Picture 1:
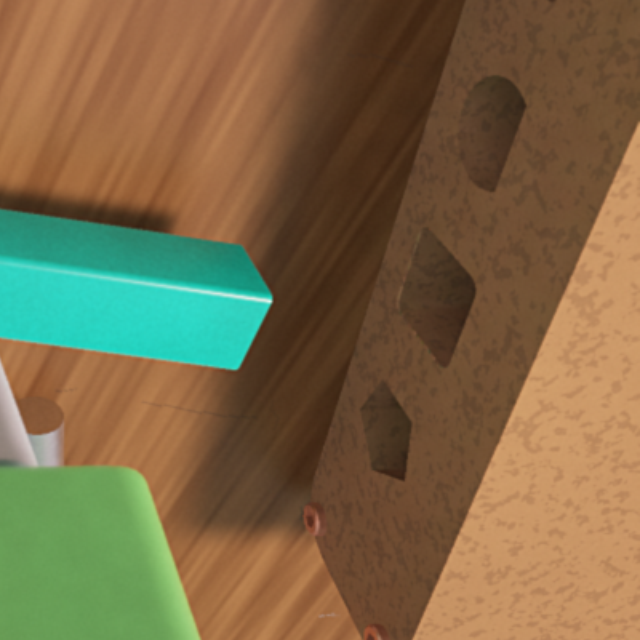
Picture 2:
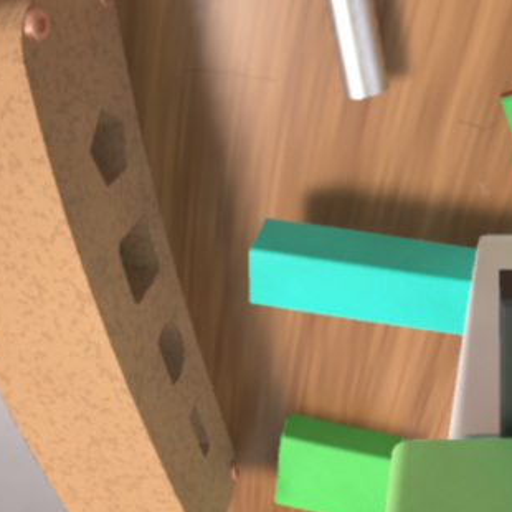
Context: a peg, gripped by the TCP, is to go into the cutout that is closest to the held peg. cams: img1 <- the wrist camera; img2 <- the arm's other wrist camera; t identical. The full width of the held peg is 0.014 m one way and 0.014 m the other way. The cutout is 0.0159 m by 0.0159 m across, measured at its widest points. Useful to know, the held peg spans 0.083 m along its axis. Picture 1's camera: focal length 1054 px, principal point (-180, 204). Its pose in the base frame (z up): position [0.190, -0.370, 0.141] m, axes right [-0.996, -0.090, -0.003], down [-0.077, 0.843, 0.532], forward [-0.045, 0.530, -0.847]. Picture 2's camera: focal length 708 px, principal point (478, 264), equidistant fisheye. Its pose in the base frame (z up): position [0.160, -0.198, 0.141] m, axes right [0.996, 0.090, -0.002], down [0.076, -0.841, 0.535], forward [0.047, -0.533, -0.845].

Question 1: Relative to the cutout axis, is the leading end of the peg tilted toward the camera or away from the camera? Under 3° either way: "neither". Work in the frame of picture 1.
Away

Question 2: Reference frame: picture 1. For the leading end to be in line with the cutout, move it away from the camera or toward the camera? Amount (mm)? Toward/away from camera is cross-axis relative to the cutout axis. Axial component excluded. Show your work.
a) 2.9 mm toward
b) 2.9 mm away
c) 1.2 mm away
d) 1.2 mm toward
Picture 1: leading end at (237, 306), cutout at (433, 296)
Picture 2: leading end at (258, 259), cutout at (140, 258)
Let g be the gap along the axis, d the offset away from picture 1's camera, and s the offset downward in picture 1
s ≈ 0.9 mm
In picture 1 it looks 25.3 mm out along the axis: 0.87 g + 0.49 d = 25.3
In picture 2 it looks 0.8 mm across the axis (down is positive): -0.93 d - 0.36 s = 0.8
Solving: g = 29.8 mm, d = -1.2 mm
So: c

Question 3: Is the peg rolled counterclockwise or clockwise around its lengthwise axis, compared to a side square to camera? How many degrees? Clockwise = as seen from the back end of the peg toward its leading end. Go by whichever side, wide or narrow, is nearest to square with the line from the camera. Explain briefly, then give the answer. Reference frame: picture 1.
Across its leading end, its midline runs from (220, 342) to (256, 268)
Square to the camera, that would run from (231, 353) to (243, 259)
So it's rolled about 34° clockwise
So: 34° clockwise

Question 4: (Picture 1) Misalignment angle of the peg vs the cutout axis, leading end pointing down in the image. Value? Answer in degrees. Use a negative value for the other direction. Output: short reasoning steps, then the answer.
Leading end at (237, 306)
30 mm back along its center line: (42, 278)
If it were straight, that would be at (35, 309)
The difference has a component of 30.6 px up in the image
At about 6.81 px/mm, that's 30.6 / 6.81 = 4.5 mm
Its back end leans asin(4.5 / 30) = 9° that way, so its leading end points down in the image
So: 9
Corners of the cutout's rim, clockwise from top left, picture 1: (423, 223), (478, 285), (444, 373), (395, 306)
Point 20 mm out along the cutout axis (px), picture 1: (299, 299)
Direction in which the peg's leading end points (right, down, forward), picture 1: [0.99, 0.14, 0.09]
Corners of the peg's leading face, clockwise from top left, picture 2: (267, 215), (266, 269), (250, 304), (249, 248)
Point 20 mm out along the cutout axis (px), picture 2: (219, 256)
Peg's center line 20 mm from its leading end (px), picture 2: (349, 273)
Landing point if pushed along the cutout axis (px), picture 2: (138, 262)
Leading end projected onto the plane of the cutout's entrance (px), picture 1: (438, 302)

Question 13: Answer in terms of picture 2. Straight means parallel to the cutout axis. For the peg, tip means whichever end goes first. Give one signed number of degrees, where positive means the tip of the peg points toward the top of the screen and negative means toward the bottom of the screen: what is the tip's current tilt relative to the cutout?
10

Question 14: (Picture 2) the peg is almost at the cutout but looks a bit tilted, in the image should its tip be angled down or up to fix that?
its tip should be angled down.

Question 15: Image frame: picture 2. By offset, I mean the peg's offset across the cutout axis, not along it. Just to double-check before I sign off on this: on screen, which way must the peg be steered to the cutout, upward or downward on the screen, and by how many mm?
Upward, 0.8 mm

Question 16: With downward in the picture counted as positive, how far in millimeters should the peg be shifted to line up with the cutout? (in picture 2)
-0.8 mm
